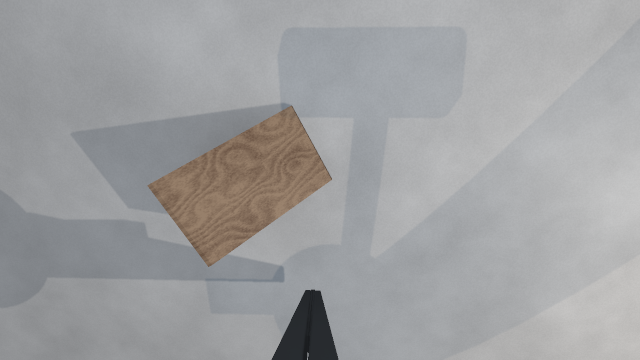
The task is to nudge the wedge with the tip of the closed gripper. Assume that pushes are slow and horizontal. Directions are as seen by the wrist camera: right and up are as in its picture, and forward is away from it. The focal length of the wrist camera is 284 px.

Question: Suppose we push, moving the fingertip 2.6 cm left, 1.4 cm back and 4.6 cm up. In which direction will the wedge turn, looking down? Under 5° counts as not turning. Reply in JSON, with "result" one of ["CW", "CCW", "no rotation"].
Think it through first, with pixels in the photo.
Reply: The push goes from (313, 297) to (258, 213).
In the photo, it goes mostly up.
The center of mass is at (241, 185).
The push's line passes through the center of mass.
Pushing up, through the center of mass, slides it with almost no turn.
Answer: {"result": "no rotation"}

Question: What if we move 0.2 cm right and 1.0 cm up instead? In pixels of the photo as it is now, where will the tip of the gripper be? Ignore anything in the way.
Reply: (316, 279)
